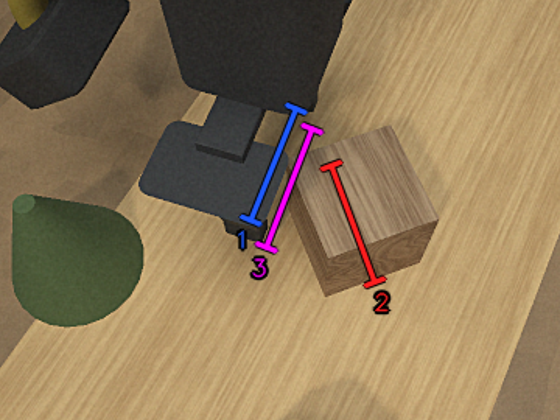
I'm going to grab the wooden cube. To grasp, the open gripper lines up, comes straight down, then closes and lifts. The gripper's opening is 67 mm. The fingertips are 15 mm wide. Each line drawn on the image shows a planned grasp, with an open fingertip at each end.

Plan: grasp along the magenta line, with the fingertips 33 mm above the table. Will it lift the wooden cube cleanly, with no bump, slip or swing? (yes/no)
no
